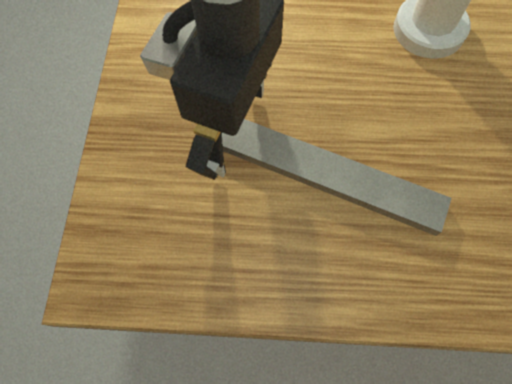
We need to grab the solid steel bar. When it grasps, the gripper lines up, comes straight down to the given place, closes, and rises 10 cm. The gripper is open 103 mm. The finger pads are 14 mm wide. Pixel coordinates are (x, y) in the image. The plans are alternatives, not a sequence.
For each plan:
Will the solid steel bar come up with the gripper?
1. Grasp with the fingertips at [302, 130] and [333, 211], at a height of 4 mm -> No.
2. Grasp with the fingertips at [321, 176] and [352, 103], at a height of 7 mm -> No.
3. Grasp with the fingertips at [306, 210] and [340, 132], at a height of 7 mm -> Yes.
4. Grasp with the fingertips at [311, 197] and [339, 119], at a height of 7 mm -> Yes.
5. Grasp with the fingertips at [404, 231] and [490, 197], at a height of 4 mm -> No.
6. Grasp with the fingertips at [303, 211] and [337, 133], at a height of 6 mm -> Yes.
